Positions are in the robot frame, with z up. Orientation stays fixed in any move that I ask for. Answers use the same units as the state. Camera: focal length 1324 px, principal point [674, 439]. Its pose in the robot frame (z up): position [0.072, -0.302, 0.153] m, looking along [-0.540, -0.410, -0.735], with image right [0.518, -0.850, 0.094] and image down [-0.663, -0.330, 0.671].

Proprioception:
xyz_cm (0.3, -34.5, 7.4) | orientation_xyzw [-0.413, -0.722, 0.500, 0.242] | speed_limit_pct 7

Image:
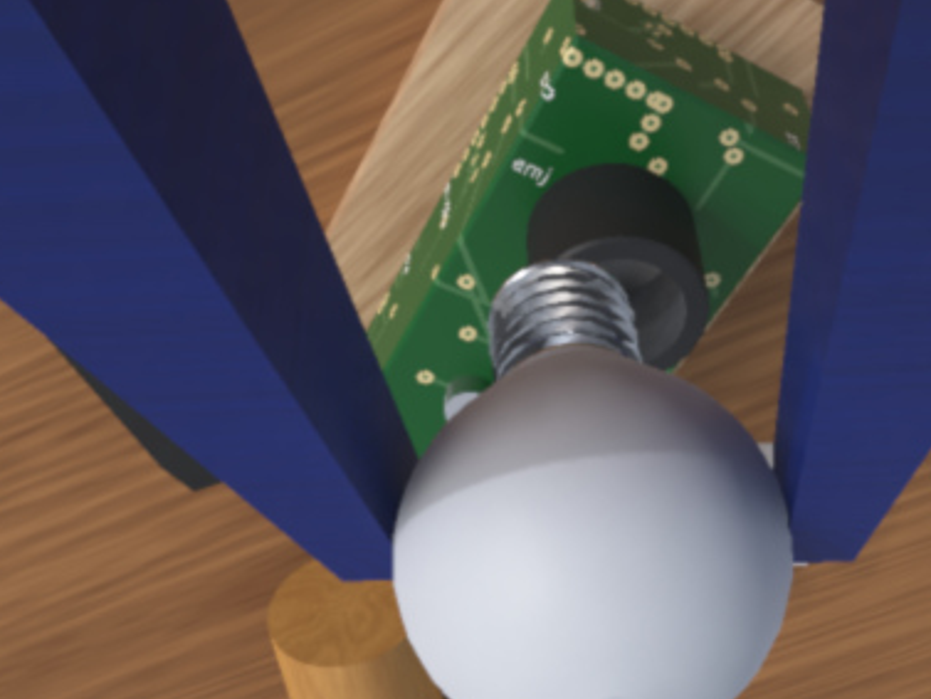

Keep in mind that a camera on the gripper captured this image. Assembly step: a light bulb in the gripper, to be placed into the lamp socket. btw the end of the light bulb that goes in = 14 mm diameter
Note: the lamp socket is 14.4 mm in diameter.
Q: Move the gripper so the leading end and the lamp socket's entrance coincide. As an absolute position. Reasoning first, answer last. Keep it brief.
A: Now at (0.3, -34.5, 7.4)
Move by (-0.4, -1.0, -1.1)
x: 0.3 - 0.4 = -0.1
y: -34.5 - 1.0 = -35.5
z: 7.4 - 1.1 = 6.3
Answer: (-0.1, -35.5, 6.3)
